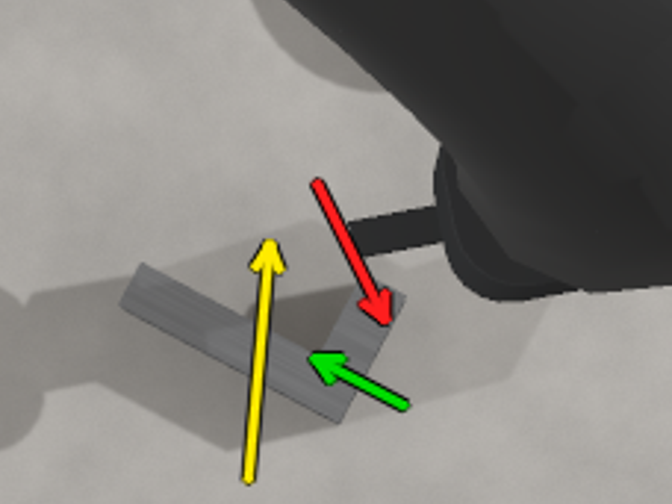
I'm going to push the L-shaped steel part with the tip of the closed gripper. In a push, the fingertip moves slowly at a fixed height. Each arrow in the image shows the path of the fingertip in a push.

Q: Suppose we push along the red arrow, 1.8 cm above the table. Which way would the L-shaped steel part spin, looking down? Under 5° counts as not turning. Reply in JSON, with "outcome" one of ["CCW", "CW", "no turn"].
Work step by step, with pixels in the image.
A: The push goes from (317, 183) to (385, 319).
In the image, it goes mostly down.
The center of mass is at (275, 341).
The push's line passes right of the center of mass.
Pushing down, right of the center of mass, turns it clockwise.
Answer: {"outcome": "CW"}
